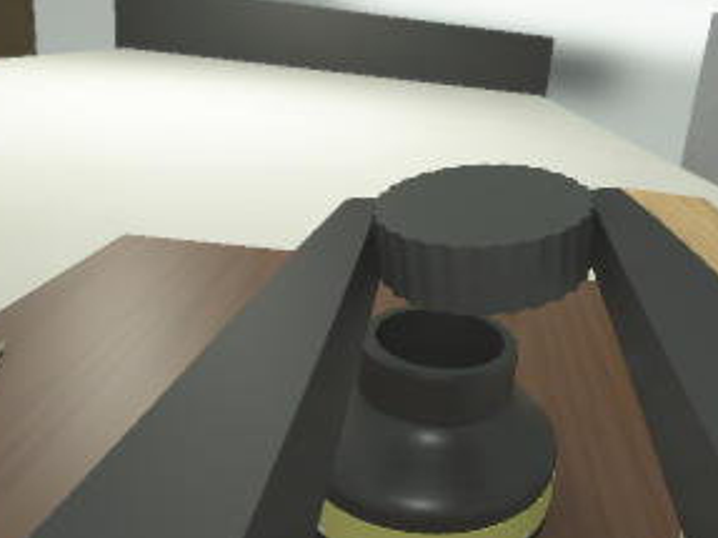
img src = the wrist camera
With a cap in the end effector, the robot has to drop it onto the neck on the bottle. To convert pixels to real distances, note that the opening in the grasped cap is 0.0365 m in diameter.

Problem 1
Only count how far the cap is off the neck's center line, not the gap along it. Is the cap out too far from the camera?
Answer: No
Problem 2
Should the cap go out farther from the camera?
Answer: Yes
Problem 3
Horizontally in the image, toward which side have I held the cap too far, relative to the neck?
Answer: The right.
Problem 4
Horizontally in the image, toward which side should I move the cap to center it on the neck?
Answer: The left.
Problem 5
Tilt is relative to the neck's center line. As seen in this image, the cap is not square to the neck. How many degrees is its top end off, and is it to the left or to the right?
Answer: 9 degrees, to the left
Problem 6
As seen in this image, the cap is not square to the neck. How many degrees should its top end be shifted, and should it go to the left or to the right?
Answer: 9 degrees, to the right
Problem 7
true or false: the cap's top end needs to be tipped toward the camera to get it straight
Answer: false
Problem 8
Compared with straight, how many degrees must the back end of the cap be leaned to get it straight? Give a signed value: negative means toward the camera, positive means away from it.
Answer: +8°
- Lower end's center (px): (485, 259)
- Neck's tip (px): (440, 335)
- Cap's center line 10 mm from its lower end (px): (483, 211)
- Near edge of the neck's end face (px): (434, 374)
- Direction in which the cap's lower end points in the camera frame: [0.04, 0.92, 0.39]
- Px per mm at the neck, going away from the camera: 2.0
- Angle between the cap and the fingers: 90°
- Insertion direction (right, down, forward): [-0.12, 0.96, 0.27]
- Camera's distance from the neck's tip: 14.9 cm
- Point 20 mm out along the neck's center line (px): (450, 252)
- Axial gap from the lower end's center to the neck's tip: 24.7 mm
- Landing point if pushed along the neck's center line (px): (470, 373)
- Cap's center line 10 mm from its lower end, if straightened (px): (492, 209)
